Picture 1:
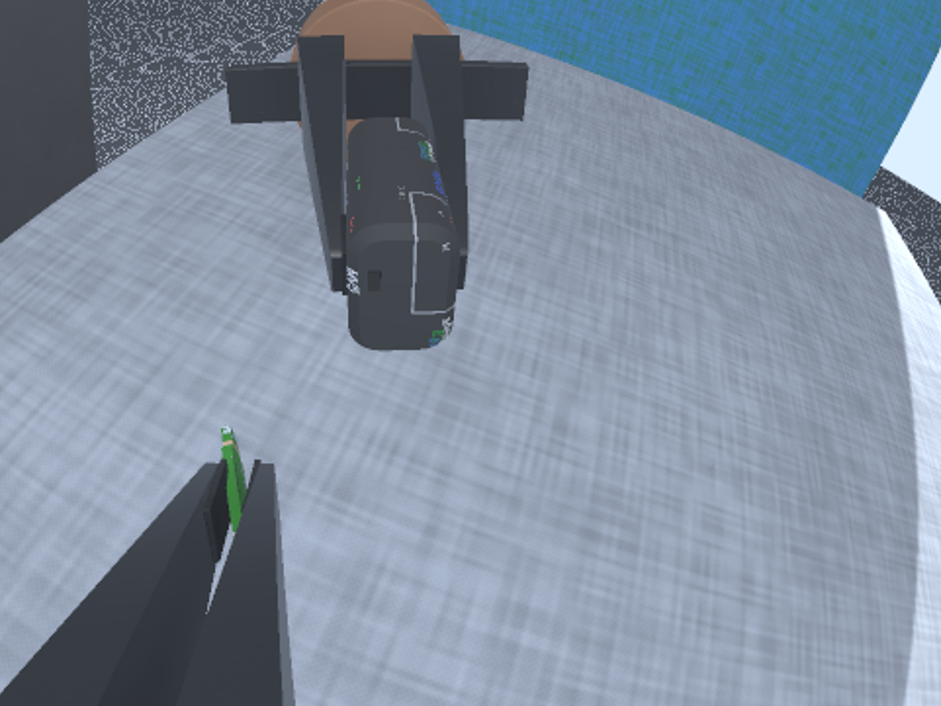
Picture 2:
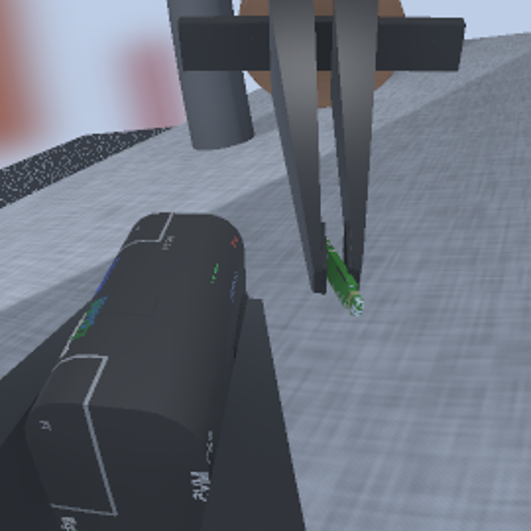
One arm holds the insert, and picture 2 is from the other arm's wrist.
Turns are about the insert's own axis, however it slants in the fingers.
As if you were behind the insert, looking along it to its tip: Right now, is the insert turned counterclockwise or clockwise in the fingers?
counterclockwise
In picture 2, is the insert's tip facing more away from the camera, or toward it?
toward
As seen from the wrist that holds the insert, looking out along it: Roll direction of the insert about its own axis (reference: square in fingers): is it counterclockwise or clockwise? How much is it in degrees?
counterclockwise, 10°
